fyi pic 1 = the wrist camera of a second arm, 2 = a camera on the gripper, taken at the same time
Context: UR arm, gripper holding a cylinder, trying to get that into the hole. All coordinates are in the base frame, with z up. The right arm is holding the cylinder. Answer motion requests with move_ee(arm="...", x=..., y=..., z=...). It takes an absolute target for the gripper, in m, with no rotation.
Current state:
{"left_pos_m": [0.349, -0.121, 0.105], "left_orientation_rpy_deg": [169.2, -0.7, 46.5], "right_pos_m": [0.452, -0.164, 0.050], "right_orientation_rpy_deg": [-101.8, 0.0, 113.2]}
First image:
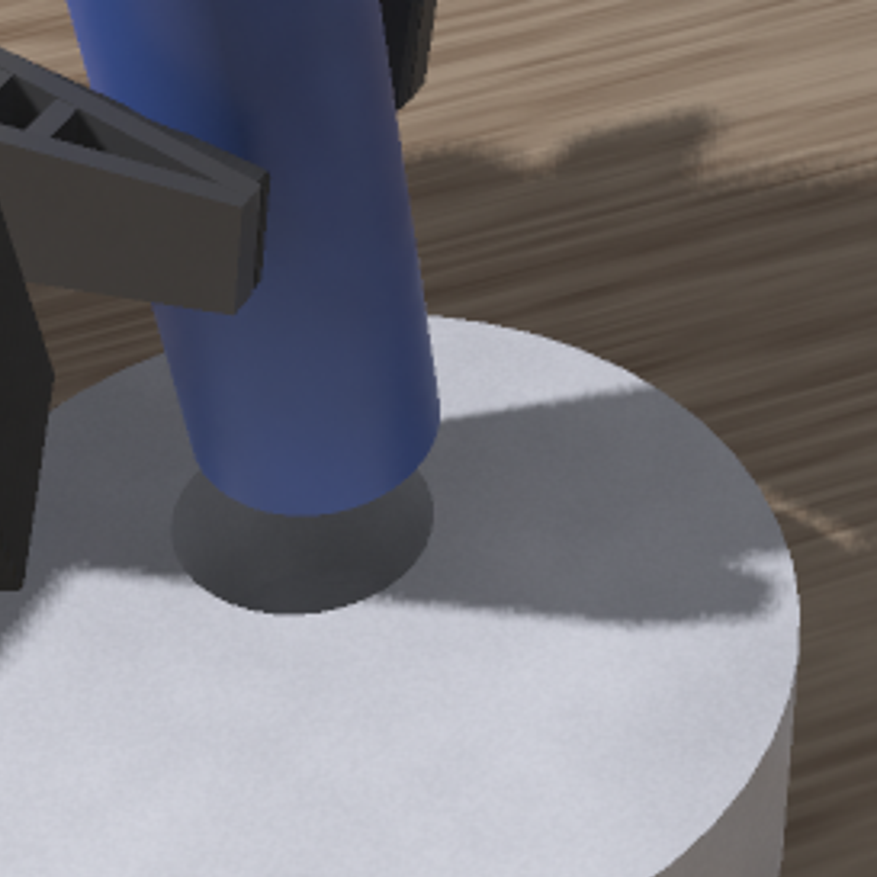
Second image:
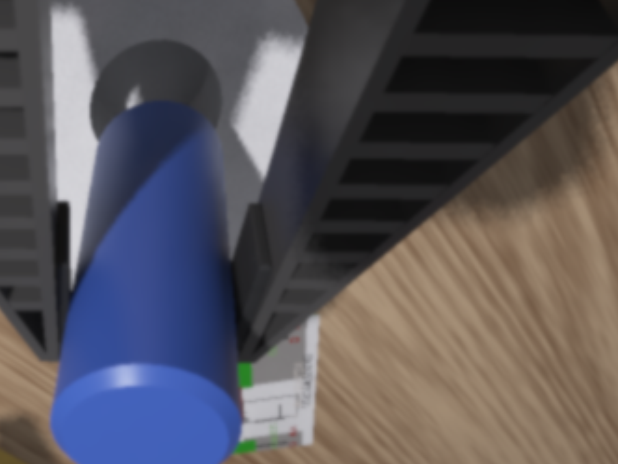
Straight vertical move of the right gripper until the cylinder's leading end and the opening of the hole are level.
move_ee(arm="right", x=0.452, y=-0.164, z=0.034)
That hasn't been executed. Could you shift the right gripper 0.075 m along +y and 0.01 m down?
move_ee(arm="right", x=0.452, y=-0.089, z=0.040)
